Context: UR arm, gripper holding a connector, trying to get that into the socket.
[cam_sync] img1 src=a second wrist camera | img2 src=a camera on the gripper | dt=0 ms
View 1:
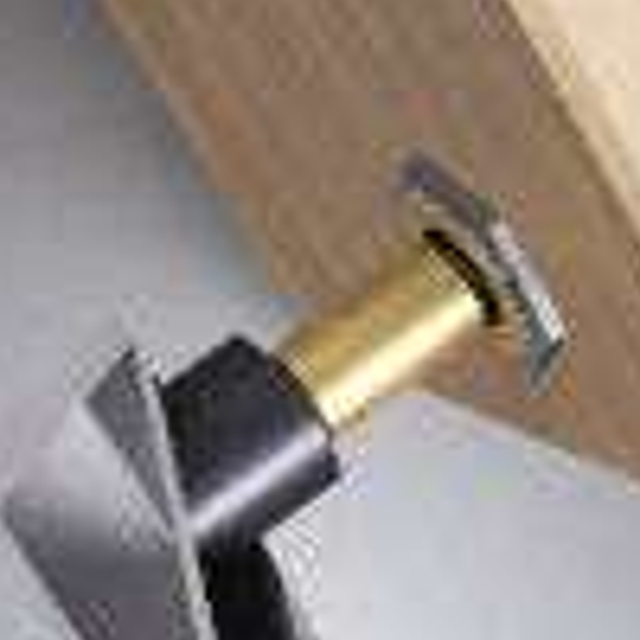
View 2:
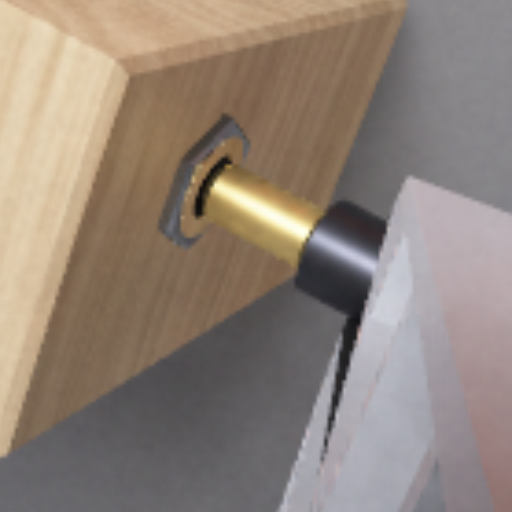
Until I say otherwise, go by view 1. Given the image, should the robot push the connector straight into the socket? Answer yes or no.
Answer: Yes. It's lined up and straight, so slide it straight in.
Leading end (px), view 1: (461, 278)
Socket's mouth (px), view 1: (463, 275)
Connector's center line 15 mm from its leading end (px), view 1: (220, 455)
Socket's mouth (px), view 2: (212, 187)
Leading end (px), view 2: (214, 187)
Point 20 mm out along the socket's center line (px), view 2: (413, 292)
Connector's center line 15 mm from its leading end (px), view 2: (362, 266)
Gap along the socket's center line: 0.2 mm
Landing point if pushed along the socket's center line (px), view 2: (212, 186)
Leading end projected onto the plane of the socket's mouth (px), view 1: (463, 276)
